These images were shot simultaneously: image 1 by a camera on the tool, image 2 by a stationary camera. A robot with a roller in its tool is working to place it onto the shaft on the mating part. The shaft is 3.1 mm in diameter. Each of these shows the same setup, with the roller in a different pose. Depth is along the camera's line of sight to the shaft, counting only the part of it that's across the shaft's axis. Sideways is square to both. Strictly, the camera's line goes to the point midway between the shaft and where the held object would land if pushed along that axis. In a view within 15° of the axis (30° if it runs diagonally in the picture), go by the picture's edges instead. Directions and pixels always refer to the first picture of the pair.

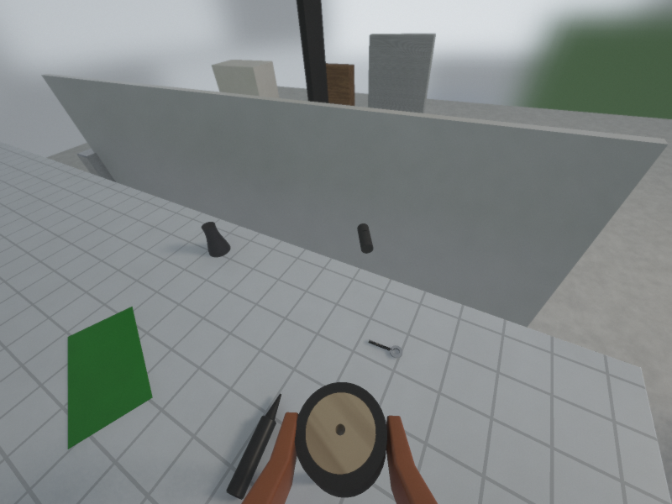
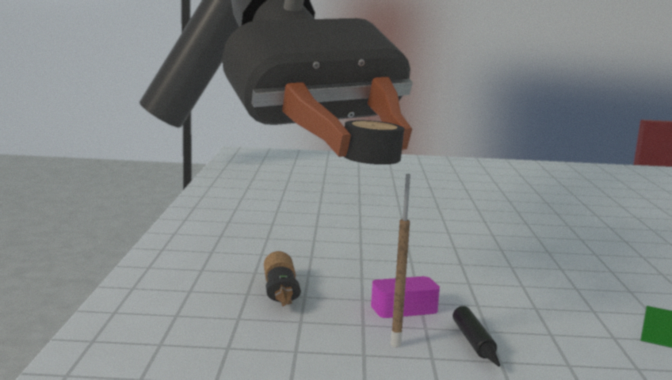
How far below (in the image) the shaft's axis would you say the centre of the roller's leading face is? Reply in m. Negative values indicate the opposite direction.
0.0046

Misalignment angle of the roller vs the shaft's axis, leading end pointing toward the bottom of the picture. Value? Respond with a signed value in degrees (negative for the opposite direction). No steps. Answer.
1

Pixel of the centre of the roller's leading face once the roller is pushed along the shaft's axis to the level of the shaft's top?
(345, 449)

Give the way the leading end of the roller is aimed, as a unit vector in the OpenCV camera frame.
[0.10, 0.73, 0.68]

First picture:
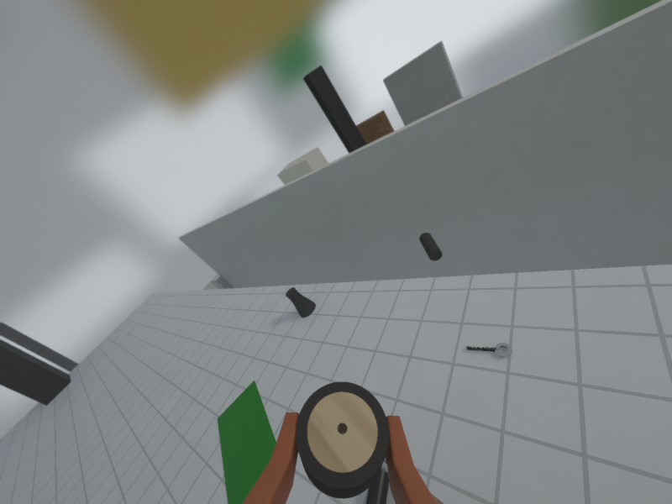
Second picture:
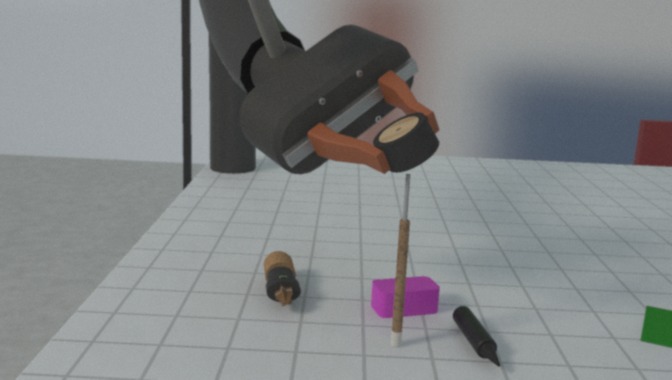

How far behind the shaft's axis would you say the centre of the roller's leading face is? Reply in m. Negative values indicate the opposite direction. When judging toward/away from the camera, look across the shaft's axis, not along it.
0.0028

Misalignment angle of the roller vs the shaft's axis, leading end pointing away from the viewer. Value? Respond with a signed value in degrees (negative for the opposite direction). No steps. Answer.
32

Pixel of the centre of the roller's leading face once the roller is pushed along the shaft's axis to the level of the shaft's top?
(355, 453)

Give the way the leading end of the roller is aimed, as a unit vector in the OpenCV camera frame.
[0.00, 0.76, 0.65]

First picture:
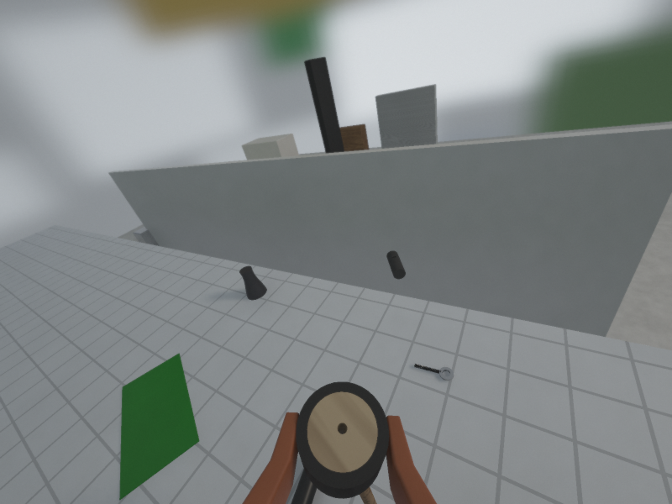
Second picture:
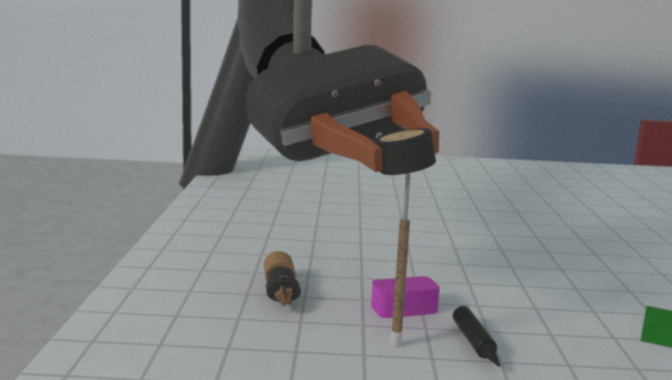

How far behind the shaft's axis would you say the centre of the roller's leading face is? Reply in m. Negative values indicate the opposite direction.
-0.0010

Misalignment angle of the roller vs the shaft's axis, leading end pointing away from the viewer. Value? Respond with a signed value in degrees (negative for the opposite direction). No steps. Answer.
12

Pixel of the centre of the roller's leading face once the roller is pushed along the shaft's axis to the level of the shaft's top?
(344, 448)

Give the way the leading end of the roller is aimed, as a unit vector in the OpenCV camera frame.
[0.00, 0.76, 0.65]

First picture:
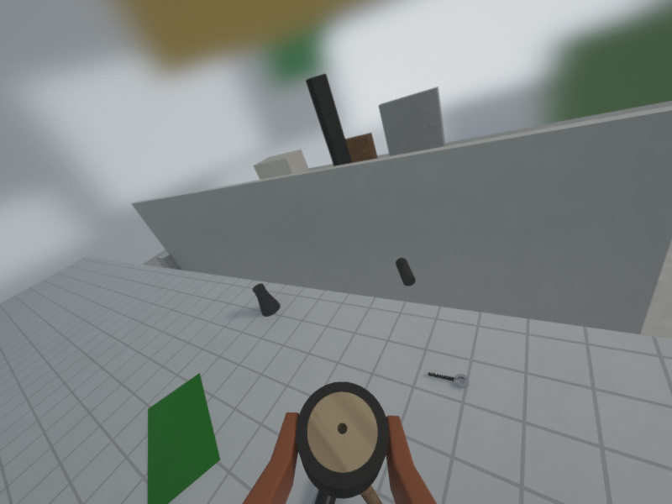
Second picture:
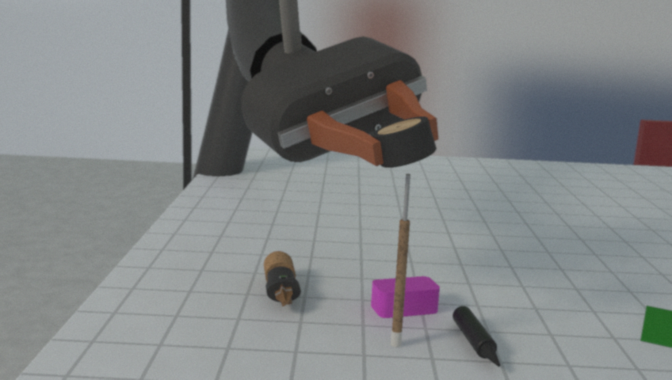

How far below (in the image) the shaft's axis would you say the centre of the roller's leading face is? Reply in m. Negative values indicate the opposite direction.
-0.0015

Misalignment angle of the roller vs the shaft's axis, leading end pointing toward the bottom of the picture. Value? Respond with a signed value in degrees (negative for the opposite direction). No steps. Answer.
-10

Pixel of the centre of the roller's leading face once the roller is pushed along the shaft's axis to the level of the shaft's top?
(349, 455)

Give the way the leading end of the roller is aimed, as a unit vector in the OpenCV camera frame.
[0.00, 0.76, 0.65]
